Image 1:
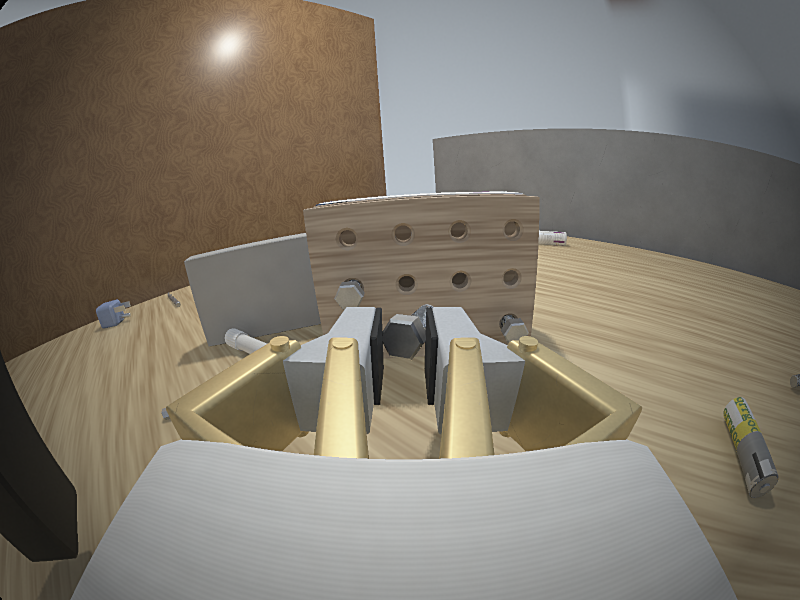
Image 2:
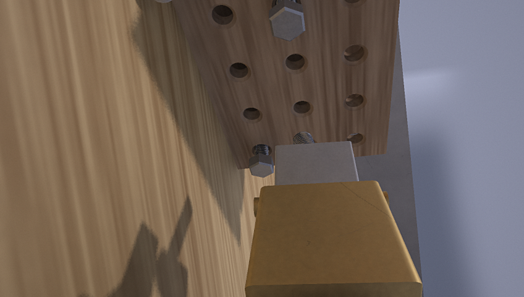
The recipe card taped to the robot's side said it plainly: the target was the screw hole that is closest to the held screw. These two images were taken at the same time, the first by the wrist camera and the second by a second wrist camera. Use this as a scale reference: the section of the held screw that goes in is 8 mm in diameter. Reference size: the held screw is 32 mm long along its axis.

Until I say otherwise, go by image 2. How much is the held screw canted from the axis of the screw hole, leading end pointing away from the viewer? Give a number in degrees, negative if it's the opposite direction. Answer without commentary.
+19

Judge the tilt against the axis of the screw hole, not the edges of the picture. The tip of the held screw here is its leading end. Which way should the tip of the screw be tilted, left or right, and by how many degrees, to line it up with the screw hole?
Right, 8 degrees

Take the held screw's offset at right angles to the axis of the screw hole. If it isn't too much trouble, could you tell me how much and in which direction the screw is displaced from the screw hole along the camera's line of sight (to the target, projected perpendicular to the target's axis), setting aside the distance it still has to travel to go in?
8.2 mm away from the camera

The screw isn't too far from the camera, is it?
Yes, it is.
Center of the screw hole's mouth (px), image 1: (406, 284)
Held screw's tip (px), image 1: (427, 313)
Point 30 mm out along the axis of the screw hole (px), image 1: (407, 307)
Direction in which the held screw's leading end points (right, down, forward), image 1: [0.33, -0.22, 0.92]
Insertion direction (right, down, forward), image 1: [0.00, -0.38, 0.93]
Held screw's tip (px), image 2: (302, 139)
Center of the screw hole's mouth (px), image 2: (295, 64)
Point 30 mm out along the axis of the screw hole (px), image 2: (298, 110)
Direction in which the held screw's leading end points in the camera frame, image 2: [-0.08, -0.48, 0.87]
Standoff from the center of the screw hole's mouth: 38.3 mm
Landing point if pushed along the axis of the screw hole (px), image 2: (297, 78)
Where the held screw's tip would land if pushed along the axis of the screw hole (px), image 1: (422, 283)
